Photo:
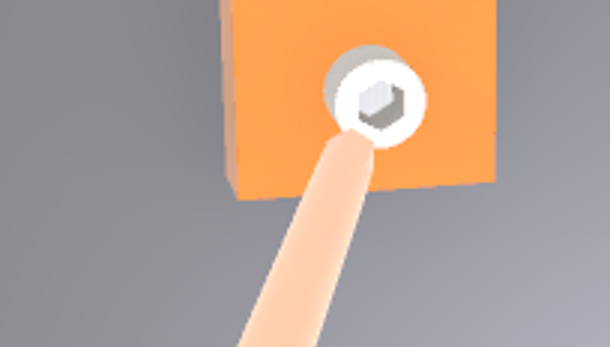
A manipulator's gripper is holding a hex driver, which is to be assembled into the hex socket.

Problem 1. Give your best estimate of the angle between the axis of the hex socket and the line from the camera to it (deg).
18

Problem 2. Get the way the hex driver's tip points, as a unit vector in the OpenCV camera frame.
[0.25, -0.30, 0.92]

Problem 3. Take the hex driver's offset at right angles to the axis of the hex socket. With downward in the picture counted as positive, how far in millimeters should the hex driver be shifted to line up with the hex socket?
-1.9 mm

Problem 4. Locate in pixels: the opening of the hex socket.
x=381, y=105

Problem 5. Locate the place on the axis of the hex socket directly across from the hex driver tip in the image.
x=404, y=133

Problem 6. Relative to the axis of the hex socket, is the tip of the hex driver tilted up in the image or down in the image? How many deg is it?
1 degree down

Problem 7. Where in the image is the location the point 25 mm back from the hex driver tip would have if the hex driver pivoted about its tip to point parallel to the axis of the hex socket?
x=402, y=227

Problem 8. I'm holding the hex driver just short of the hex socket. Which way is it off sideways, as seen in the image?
Left.

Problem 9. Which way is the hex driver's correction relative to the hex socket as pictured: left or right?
Right

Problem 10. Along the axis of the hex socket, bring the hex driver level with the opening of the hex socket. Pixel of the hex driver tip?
x=330, y=123

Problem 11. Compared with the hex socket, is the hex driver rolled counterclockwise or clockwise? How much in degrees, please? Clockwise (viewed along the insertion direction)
1 degree clockwise

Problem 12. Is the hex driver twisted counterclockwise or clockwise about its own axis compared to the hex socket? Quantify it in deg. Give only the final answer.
1 degree clockwise

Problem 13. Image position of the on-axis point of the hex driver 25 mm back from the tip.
x=325, y=220

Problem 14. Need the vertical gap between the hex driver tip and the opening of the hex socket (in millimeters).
11.7

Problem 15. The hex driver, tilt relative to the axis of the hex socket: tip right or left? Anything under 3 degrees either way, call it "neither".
right
